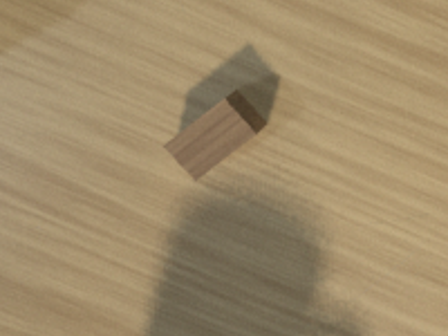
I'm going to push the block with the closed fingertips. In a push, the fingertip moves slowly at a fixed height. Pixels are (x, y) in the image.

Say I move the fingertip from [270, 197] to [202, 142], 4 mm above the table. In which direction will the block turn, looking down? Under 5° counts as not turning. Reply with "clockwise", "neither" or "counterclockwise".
clockwise
